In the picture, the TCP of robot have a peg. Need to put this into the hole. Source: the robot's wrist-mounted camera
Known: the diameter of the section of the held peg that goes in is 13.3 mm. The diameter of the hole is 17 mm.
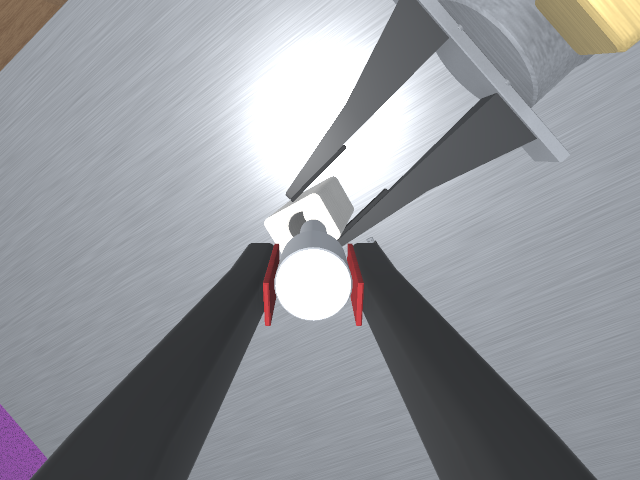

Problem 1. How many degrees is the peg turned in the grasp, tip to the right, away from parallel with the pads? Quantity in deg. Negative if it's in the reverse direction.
0
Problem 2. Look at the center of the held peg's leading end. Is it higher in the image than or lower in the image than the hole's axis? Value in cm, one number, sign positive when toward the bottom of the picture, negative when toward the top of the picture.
+0.06
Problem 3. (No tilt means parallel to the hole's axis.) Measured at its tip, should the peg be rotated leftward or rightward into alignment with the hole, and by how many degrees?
Rightward, 14°
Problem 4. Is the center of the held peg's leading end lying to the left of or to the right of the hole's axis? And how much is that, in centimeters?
Right, 0.59 cm
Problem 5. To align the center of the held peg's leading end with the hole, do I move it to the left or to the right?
Left
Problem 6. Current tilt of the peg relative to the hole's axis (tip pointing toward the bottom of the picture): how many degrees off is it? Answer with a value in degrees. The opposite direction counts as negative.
+6
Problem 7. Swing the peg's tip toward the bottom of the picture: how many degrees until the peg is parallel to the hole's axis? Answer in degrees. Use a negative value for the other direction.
-6
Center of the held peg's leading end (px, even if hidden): (313, 231)
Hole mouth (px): (303, 227)
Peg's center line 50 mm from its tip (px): (313, 261)
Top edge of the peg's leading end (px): (313, 222)
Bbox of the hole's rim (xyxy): [288, 212, 319, 243]
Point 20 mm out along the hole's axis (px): (292, 240)
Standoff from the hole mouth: 0.31 cm
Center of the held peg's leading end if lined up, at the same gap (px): (302, 229)
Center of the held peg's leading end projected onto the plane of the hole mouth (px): (314, 229)
